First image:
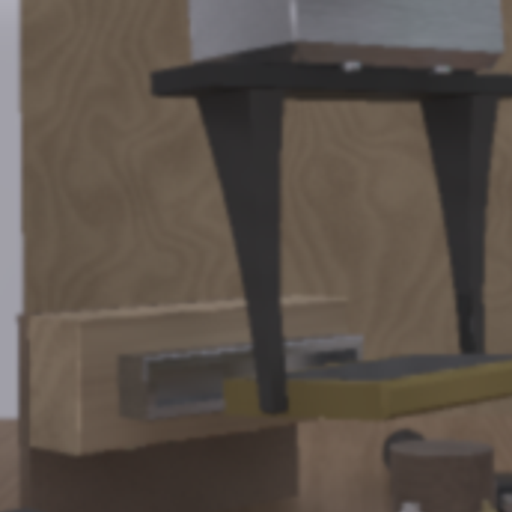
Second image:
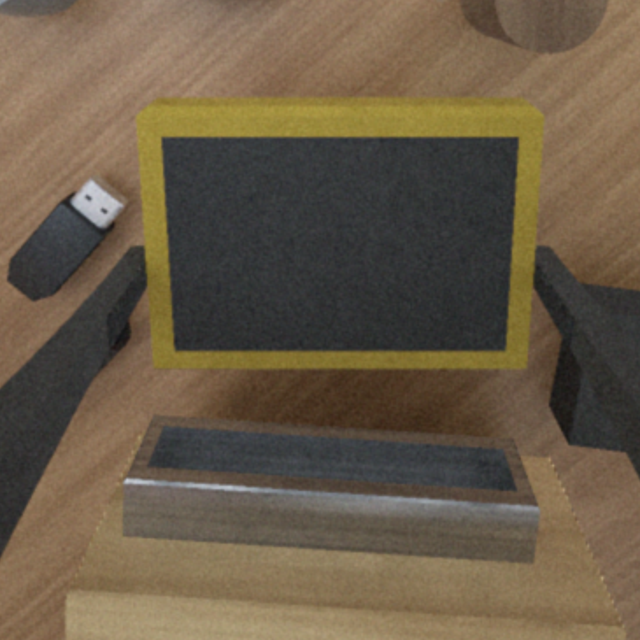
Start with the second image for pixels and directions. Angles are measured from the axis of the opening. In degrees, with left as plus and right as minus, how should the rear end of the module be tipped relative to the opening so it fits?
-4°

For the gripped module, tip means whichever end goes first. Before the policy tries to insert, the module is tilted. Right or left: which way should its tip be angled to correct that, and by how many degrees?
Left, 4 degrees

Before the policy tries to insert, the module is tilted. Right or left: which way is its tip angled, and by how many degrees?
Right, 4 degrees

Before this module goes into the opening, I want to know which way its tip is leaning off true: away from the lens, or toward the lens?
Away from the lens
